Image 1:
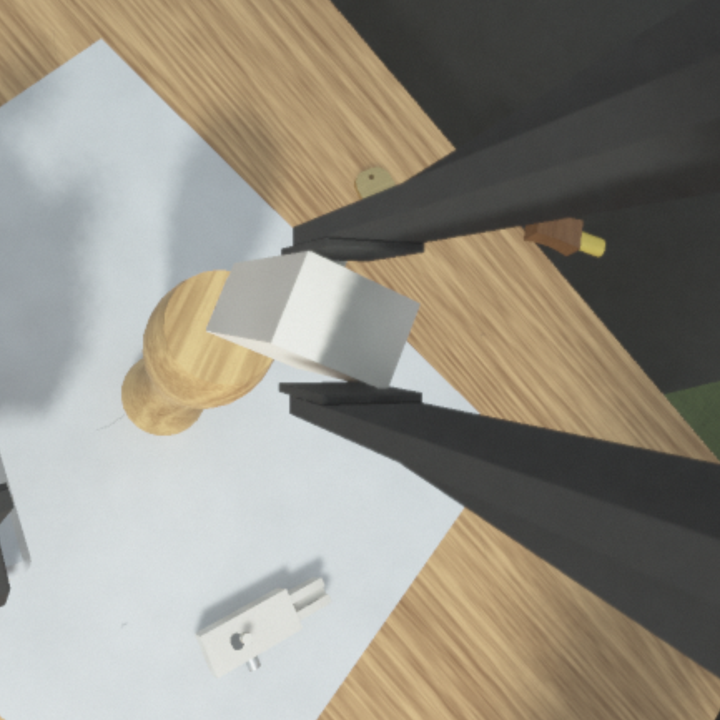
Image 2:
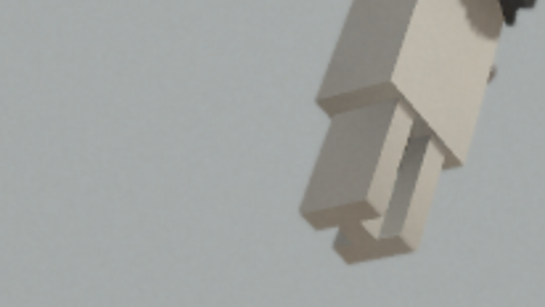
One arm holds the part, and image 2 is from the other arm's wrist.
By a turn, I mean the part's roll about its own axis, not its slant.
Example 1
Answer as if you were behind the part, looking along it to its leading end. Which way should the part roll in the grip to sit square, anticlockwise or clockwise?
Anticlockwise
